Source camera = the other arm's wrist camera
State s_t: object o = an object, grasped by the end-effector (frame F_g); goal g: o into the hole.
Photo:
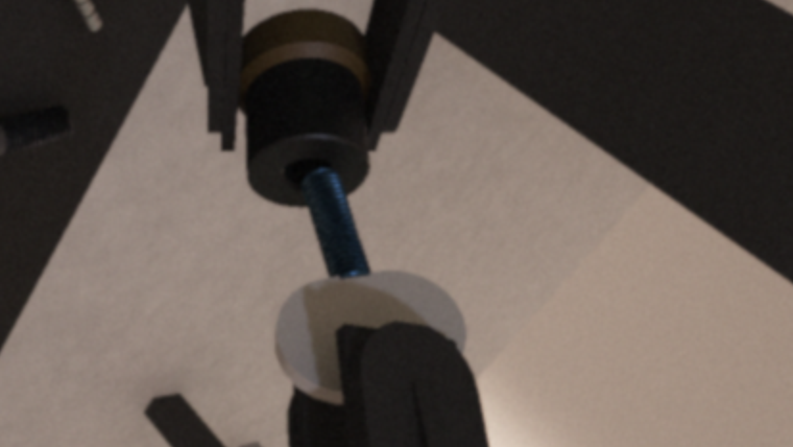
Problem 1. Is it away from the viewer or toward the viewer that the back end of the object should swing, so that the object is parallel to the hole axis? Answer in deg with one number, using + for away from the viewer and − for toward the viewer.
5

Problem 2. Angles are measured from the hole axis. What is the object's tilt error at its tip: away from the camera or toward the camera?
The tip is off by 5° away from the camera.
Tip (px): (320,180)
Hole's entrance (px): (308,175)
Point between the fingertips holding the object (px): (371,350)
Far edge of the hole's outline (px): (309,188)
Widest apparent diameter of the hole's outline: 48 px
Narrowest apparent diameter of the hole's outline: 28 px
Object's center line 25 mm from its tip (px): (364,320)
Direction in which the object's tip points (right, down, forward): [-0.16, -0.84, 0.52]

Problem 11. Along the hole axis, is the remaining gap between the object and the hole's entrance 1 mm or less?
Yes
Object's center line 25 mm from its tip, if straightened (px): (331,332)
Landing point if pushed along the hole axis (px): (320,177)
